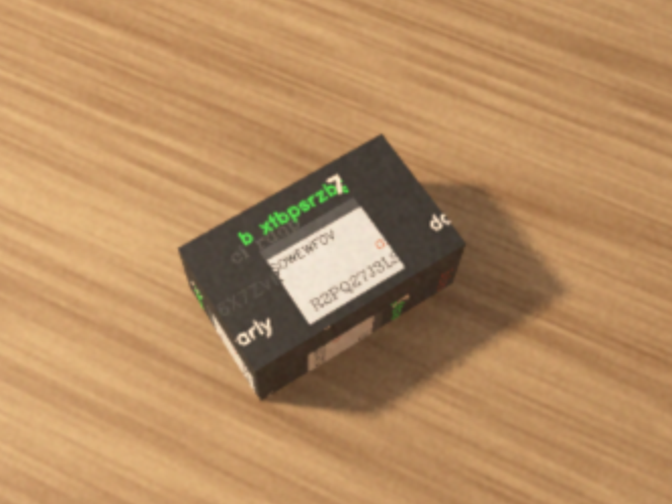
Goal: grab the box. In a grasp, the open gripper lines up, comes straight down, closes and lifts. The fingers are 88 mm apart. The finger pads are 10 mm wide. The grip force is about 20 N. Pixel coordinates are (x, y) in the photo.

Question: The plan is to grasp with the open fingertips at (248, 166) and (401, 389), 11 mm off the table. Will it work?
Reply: Yes
